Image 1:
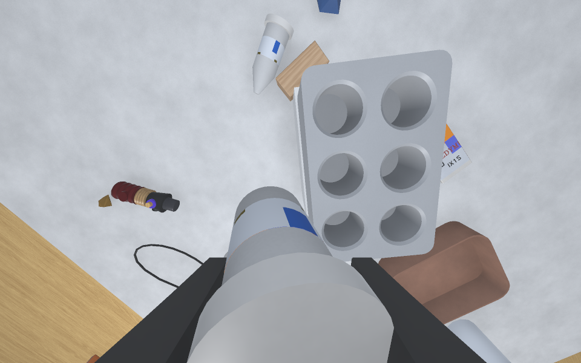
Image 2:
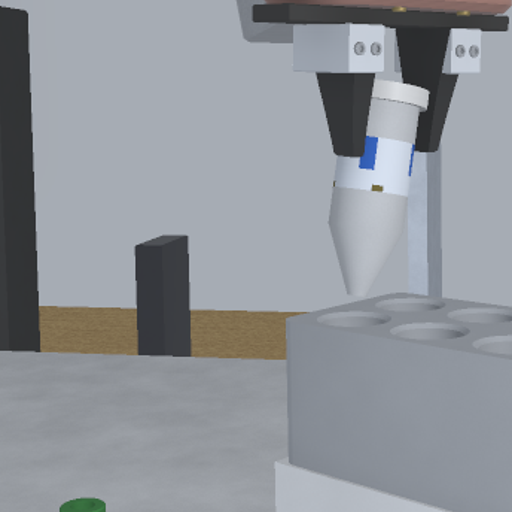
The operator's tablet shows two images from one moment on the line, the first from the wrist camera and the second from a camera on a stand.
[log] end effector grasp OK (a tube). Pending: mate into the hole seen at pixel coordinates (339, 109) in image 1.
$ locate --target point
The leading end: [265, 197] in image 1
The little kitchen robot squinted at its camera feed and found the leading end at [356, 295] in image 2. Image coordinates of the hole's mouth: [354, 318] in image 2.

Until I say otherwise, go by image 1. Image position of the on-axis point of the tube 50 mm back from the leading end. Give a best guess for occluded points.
[276, 254]
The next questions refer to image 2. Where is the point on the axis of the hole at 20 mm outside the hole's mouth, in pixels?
[353, 273]
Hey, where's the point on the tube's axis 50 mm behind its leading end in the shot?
[374, 163]
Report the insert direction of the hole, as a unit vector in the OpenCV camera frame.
[0.02, 1.00, 0.08]
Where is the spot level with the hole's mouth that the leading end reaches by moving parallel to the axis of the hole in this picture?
[357, 353]
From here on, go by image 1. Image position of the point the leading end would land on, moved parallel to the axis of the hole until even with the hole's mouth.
[269, 185]
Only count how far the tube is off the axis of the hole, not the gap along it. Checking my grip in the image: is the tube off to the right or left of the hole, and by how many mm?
Left, 43.4 mm
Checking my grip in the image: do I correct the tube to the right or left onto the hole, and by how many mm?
Right, 43.4 mm
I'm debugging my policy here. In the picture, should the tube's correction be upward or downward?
Upward
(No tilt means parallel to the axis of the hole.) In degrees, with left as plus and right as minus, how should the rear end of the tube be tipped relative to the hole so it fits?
+11°
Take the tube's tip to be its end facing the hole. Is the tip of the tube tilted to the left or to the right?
The tip is tilted to the left.
